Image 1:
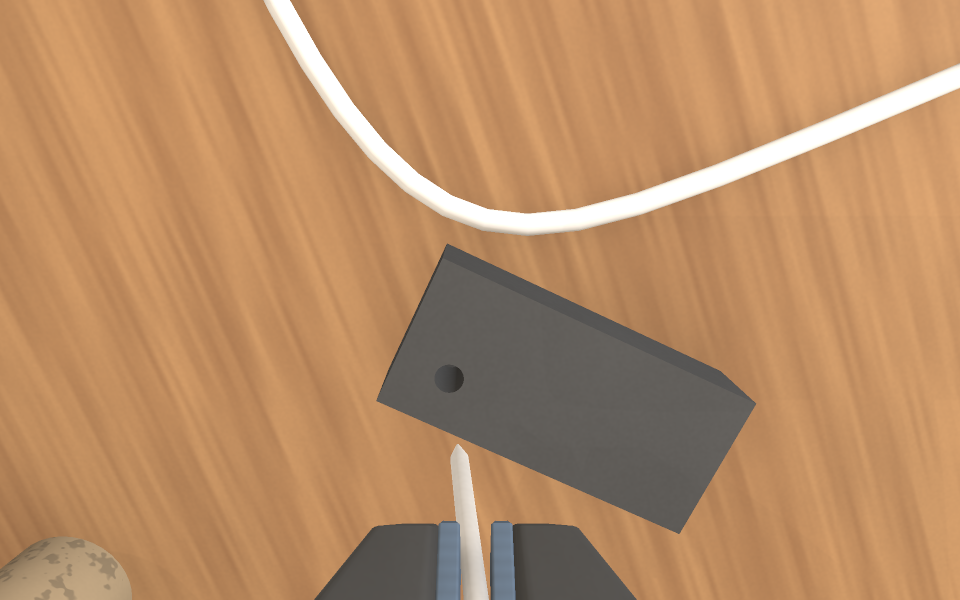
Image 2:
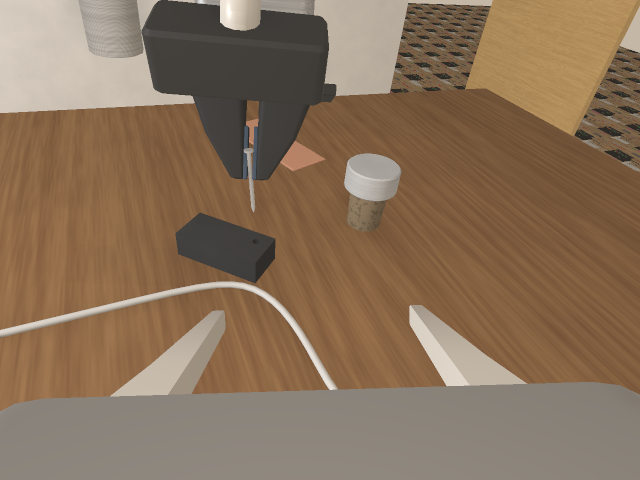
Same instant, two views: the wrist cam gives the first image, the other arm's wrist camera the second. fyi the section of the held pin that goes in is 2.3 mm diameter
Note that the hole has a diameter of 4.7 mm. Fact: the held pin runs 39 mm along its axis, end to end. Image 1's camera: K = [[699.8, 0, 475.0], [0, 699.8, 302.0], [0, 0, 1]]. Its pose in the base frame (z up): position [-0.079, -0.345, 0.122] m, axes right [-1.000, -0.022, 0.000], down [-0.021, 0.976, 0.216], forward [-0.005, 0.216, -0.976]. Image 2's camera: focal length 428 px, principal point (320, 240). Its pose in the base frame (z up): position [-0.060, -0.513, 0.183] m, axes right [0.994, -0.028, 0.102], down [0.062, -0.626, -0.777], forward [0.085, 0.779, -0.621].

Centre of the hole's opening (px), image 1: (449, 378)
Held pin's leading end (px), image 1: (457, 445)
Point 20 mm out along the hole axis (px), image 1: (443, 428)
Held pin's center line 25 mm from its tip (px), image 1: (473, 572)
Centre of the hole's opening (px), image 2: (256, 241)
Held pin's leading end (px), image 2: (253, 212)
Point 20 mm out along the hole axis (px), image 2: (256, 214)
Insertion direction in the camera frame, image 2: [-0.10, 0.78, 0.62]
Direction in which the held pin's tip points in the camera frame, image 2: [-0.01, 0.83, 0.56]
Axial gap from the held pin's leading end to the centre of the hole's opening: 19.8 mm
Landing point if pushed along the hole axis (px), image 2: (253, 238)
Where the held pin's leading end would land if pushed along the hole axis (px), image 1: (460, 393)
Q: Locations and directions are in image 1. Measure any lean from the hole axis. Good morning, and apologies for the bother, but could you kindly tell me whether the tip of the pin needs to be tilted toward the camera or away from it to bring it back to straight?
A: Away
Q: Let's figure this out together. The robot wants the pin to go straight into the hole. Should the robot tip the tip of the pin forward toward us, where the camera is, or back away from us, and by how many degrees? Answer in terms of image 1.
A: Back away from us, 4.7 degrees.
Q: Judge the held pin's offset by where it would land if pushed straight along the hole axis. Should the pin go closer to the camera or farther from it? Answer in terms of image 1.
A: Closer
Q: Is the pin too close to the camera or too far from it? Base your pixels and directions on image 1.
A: Too far
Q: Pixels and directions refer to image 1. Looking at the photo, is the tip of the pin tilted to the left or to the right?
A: To the left.
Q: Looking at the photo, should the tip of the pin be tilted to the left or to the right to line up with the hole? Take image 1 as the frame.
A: To the right.
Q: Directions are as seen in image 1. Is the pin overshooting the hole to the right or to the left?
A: right
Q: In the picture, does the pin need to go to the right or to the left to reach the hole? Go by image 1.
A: It needs to go to the left.
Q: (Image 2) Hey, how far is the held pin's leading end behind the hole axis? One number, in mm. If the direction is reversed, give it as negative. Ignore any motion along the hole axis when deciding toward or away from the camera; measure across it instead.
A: 2.5
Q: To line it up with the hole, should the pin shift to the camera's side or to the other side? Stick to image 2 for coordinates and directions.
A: the camera's side
